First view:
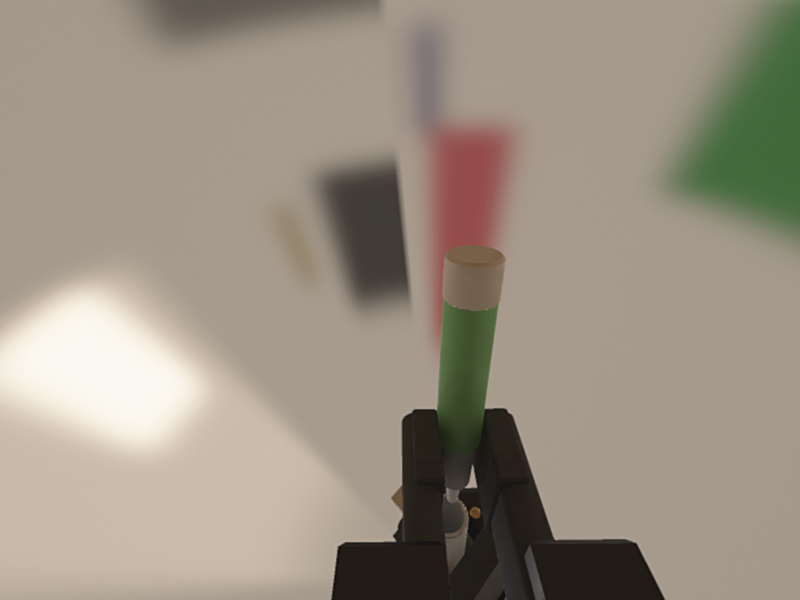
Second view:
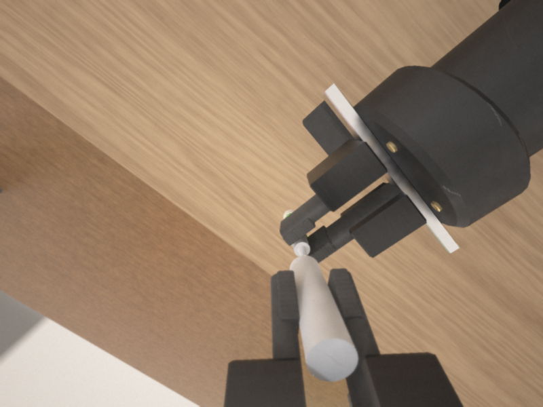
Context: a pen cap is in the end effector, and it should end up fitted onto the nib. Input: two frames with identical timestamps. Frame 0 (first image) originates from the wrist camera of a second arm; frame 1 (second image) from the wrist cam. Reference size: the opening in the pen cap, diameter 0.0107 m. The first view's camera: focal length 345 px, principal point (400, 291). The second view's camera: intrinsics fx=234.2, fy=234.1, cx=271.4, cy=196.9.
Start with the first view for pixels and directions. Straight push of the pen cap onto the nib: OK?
No. Shift the pen cap 1.2 mm to the right and 1.4 mm toward the viewer. Then push it straight on.
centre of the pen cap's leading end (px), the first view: (446, 514)
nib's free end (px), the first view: (452, 498)
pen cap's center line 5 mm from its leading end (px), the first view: (445, 524)
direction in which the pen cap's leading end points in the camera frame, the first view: [-0.01, -0.90, -0.44]
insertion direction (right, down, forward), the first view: [0.00, -0.90, -0.43]
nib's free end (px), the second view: (304, 257)
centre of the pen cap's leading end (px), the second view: (304, 268)
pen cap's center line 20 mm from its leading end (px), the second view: (312, 296)
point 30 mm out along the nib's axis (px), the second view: (317, 295)
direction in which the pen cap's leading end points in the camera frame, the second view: [-0.02, -0.21, 0.98]
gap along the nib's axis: 10.0 mm
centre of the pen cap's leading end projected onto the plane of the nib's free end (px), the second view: (301, 258)
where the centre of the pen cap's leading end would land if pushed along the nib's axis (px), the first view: (448, 492)
